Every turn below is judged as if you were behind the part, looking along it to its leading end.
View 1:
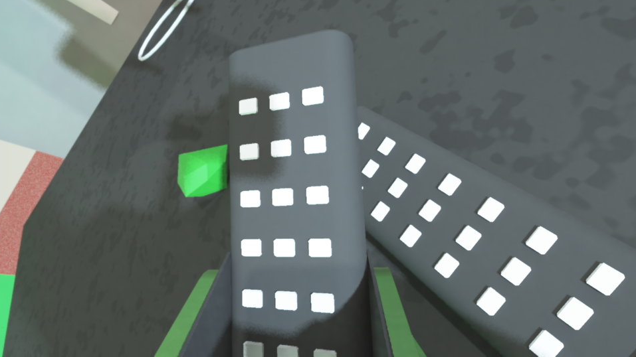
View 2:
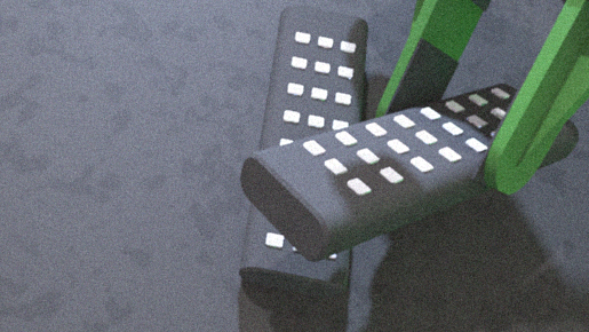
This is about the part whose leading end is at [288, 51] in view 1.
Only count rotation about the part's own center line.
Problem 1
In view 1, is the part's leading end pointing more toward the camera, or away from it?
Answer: Away

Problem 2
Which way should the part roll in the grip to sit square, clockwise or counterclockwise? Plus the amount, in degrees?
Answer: Clockwise, 15°
